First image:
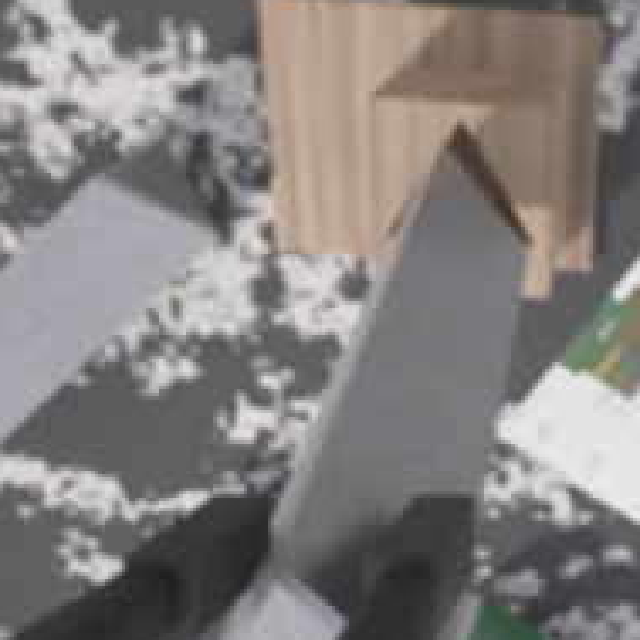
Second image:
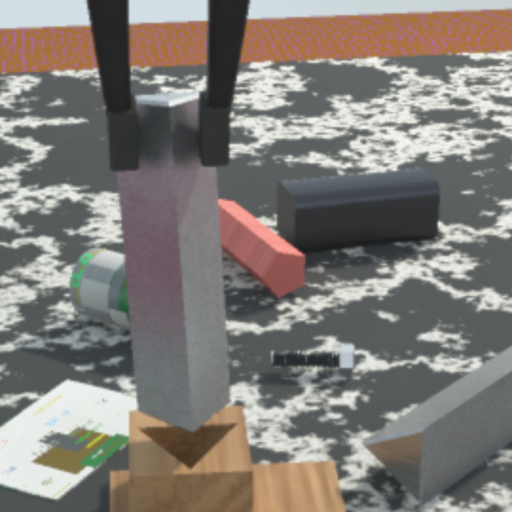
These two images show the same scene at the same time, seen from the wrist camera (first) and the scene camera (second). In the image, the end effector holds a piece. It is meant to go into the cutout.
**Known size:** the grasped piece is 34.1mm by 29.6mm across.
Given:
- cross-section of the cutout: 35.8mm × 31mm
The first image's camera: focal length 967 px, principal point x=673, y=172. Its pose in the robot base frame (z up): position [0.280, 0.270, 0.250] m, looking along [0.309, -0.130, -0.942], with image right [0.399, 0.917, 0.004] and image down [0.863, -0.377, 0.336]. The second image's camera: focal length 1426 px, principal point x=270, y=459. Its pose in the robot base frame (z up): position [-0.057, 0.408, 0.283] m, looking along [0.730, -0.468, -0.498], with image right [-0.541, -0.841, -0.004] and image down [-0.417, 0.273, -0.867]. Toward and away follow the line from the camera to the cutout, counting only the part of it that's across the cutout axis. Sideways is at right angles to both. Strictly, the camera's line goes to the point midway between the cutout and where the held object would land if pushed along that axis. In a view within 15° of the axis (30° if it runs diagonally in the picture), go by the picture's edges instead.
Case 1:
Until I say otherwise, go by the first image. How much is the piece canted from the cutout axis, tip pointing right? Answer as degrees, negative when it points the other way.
-6
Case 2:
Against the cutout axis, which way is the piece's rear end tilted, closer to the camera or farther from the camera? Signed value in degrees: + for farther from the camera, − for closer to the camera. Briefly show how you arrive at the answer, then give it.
Tip at x=453, y=215
50 mm back along its center line: x=406, y=357
If it were straight, that would be at x=395, y=318
The difference has a component of 32.3 px farther from the camera
At about 4.75 px/mm, that's 32.3 / 4.75 = 6.8 mm
Its rear end leans asin(6.8 / 50) = 8° that way, so its tip points closer to the camera
Final answer: +8
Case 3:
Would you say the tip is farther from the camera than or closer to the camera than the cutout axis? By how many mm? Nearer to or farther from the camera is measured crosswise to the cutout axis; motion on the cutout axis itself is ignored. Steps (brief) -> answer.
The first image: tip at x=453, y=215, cutout at x=461, y=201
The second image: tip at x=187, y=417, cutout at x=188, y=439
Let g be the gap along the axis, d the offset away from the first image's camera, and s the offset to the right in the first image
s ≈ 0.0 mm
In the first image it looks 3.7 mm out along the axis: 0.41 g + 0.91 d = 3.7
In the second image it looks 7.8 mm out along the axis: 0.87 g + 0.44 d + 0.21 s = 7.8
Solving: g = 8.9 mm, d = 0.0 mm
Final answer: 0.0 mm
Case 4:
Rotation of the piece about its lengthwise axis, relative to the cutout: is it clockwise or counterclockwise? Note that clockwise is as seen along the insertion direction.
Counterclockwise
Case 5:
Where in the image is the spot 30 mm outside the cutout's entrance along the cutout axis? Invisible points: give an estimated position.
x=432, y=252
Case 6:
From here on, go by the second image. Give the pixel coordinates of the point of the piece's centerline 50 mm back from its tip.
x=177, y=280
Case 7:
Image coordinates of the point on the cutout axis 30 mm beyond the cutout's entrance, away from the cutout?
x=185, y=364
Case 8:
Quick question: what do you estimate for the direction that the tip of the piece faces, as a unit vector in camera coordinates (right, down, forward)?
[0.05, 0.94, 0.35]
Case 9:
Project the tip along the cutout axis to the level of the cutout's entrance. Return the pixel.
x=188, y=439
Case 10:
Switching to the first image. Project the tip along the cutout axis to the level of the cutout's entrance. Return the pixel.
x=461, y=201
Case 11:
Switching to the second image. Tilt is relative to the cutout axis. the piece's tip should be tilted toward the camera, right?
no
